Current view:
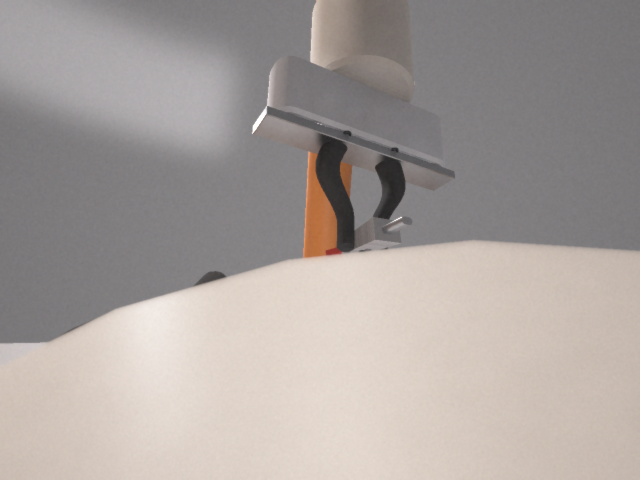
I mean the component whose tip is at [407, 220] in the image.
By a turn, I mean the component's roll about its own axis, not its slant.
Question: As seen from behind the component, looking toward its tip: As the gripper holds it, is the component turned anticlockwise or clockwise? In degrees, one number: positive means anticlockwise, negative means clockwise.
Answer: -6
